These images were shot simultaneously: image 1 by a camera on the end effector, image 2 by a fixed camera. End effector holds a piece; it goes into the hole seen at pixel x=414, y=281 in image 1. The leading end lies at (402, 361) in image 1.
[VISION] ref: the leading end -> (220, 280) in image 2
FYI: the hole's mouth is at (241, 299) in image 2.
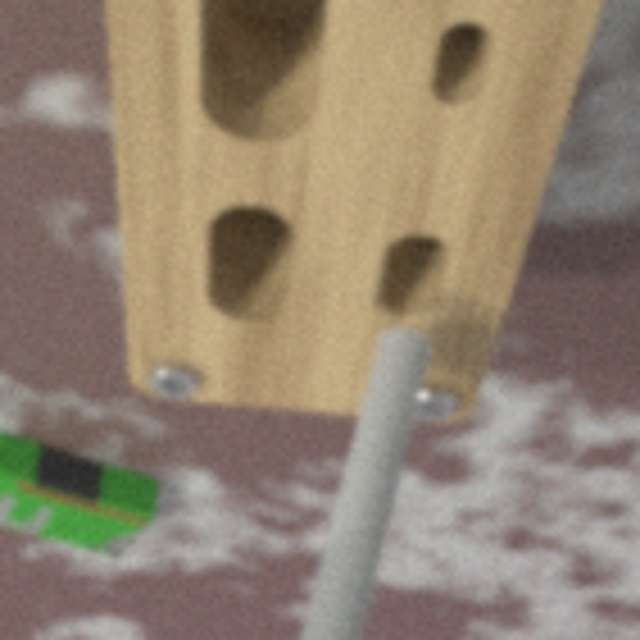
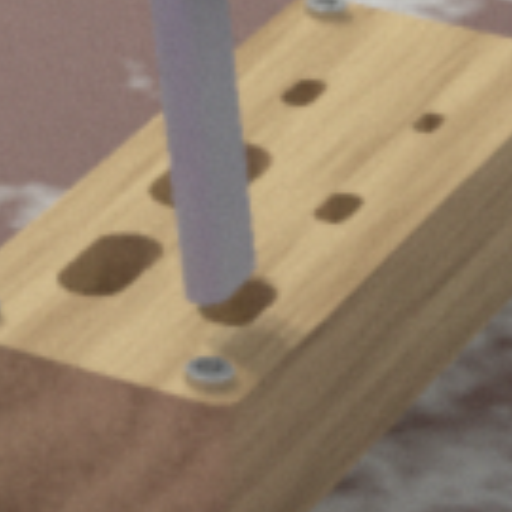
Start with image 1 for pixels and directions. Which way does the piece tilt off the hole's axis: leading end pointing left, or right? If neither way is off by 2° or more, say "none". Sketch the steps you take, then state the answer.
Leading end at (402, 361)
30 mm back along its center line: (341, 600)
If it were straight, that would be at (391, 601)
The difference has a component of 50.6 px left
At about 9.46 px/mm, that's 50.6 / 9.46 = 5.3 mm
Its rear end leans asin(5.3 / 30) = 10° that way, so its leading end points right
Final answer: Right

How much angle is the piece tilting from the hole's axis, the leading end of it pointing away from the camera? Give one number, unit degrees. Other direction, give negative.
-2

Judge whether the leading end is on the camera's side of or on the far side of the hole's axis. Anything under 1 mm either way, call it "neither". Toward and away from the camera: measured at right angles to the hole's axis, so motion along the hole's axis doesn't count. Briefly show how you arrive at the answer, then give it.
Image 1: leading end at (402, 361), hole at (414, 281)
Image 2: leading end at (220, 280), hole at (241, 299)
Let g be the gap along the axis, d the offset away from image 1's camera, and s the offset to the right in image 1
s ≈ -0.9 mm
In image 1 it looks 8.7 mm out along the axis: 0.78 g + 0.62 d = 8.7
In image 2 it looks 2.1 mm out along the axis: 0.89 g - 0.44 d - 0.12 s = 2.1
Solving: g = 5.7 mm, d = 6.9 mm
Final answer: Far side
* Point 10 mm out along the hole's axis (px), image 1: (410, 357)
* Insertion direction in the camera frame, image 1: [0.07, -0.92, 0.38]
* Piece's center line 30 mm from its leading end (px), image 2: (196, 59)
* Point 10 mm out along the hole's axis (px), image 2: (248, 228)
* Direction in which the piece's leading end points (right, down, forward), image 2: [0.19, 0.86, 0.48]
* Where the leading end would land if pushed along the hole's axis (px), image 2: (217, 321)
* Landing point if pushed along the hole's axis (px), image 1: (404, 320)

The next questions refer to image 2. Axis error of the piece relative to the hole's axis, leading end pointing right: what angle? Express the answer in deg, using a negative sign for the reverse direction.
11

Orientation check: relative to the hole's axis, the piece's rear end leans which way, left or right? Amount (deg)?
Left, 11°
